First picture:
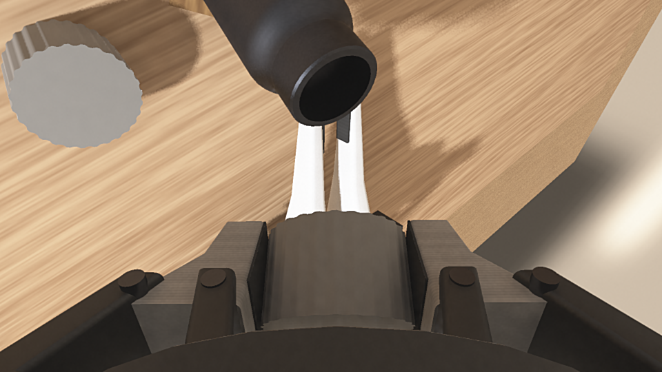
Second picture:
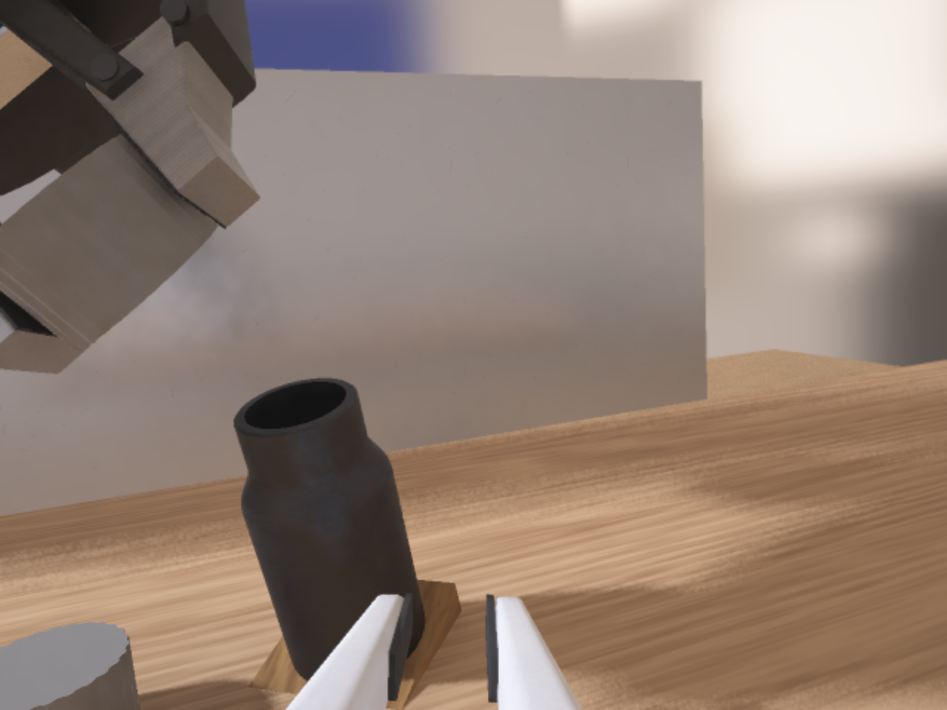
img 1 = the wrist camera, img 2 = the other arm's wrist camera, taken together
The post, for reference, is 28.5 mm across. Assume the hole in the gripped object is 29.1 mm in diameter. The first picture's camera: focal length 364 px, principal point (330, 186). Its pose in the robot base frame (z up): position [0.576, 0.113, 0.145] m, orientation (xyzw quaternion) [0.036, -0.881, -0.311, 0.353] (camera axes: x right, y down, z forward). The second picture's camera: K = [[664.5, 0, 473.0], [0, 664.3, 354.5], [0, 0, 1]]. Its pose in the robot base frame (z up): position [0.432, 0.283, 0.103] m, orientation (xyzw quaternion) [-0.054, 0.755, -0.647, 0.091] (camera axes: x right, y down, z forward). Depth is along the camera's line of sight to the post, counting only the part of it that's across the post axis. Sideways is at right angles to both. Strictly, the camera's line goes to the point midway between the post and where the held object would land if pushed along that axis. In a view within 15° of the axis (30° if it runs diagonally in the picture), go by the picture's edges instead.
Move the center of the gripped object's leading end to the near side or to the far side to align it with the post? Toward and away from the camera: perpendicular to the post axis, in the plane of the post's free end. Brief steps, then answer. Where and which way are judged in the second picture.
The second picture: leading end at (149, 285), post at (295, 403)
The first picture: leading end at (336, 239), post at (335, 91)
Let g be the gap along the axis, d the offset away from the second picture's camera, and s the offset to the right in the second picture
s ≈ -20.7 mm
In the second picture it looks 28.8 mm out along the axis: 0.92 g + 0.39 d + 0.03 s = 28.8
In the first picture it looks 29.0 mm out along the axis: 0.8 g - 0.56 d + 0.21 s = 29.0
Solving: g = 35.6 mm, d = -8.6 mm
Final answer: Far side
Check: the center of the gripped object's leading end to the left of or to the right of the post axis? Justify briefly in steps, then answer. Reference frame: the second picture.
Leading end at (149, 285), post at (295, 403)
Gap along the axis ≈ 35.6 mm
Pushed straight on, it lands at (204, 448)
Its miss has a component of 100.0 px left
Scale that way ≈ 4.82 px/mm
Offset = 100.0 / 4.82 = 20.7 mm
Final answer: Left
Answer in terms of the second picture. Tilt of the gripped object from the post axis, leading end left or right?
Right
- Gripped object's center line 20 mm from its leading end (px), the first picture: (337, 322)
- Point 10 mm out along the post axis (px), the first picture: (354, 115)
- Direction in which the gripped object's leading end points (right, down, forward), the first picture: [0.00, -0.87, 0.50]
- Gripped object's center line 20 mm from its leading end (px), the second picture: (57, 203)
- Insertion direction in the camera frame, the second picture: [0.14, 0.91, 0.38]
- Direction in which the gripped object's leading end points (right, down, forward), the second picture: [0.59, 0.68, 0.44]
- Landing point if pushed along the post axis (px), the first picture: (277, 140)
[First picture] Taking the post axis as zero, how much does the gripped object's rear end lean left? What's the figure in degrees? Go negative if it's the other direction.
27
